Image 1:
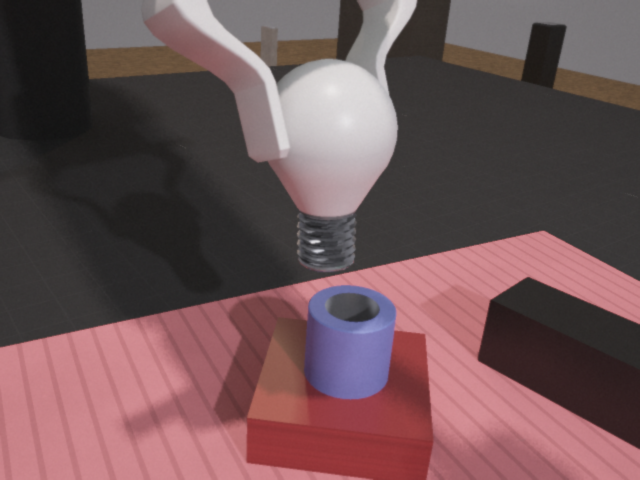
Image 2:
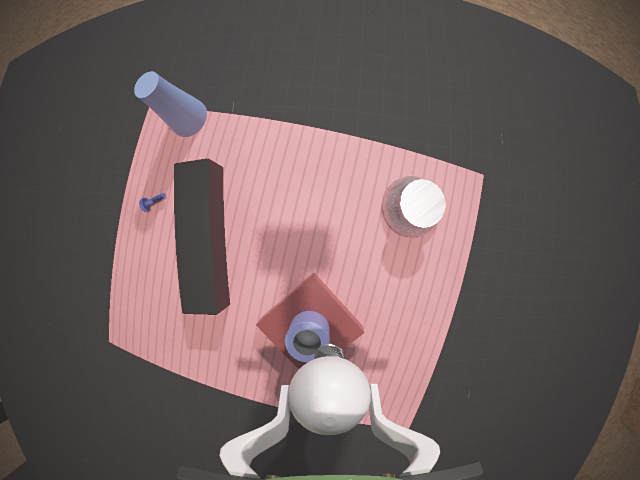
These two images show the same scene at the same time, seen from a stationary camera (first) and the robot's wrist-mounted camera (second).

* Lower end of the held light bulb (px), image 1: (326, 260)
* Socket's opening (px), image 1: (352, 306)
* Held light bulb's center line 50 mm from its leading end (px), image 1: (329, 86)
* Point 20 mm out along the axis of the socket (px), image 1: (358, 251)
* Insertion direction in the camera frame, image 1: [-0.06, 0.90, 0.44]
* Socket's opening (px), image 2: (307, 342)
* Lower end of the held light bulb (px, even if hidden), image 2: (329, 356)
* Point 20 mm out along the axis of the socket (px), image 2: (304, 355)
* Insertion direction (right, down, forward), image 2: [0.04, -0.03, 1.00]
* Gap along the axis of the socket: 21.5 mm
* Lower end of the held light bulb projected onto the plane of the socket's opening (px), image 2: (329, 342)
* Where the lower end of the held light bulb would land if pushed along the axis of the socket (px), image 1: (321, 322)
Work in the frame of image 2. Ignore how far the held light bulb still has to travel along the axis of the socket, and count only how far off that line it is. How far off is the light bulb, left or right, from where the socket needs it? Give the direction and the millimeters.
13.9 mm right
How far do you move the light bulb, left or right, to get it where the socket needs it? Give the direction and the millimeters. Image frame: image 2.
13.9 mm left
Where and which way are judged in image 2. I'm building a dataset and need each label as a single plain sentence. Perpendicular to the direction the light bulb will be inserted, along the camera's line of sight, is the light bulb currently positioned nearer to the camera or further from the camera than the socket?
It is positioned nearer to the camera.
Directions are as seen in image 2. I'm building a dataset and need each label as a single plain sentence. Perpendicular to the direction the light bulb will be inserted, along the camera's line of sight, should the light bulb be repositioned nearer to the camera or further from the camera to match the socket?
It should be repositioned further from the camera.
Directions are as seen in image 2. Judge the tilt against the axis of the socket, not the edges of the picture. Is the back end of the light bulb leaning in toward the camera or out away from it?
away
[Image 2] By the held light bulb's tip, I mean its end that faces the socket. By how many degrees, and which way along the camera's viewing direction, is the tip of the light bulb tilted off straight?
4° toward the camera
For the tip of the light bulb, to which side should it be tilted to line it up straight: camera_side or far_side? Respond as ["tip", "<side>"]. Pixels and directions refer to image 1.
["tip", "far_side"]
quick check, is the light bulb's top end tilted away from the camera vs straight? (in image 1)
yes
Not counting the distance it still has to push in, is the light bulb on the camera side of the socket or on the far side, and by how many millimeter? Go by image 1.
On the camera side, 10.4 mm.
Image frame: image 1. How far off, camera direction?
10.4 mm too close to the camera.
